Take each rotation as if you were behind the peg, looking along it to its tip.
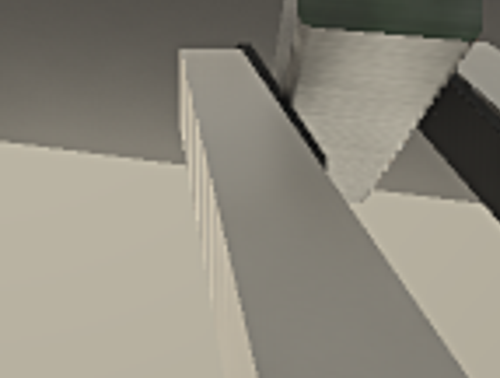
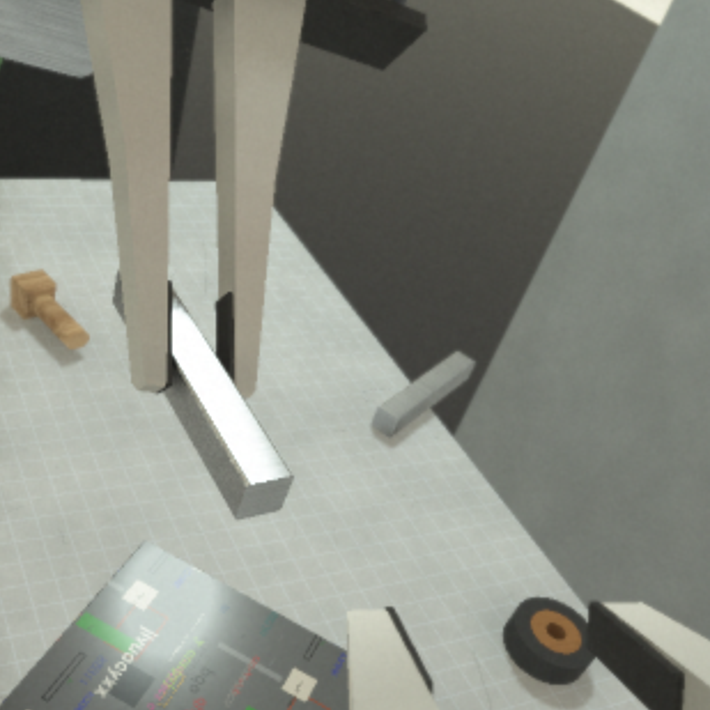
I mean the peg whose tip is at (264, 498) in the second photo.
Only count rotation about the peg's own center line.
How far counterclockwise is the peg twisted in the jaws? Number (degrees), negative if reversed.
-10
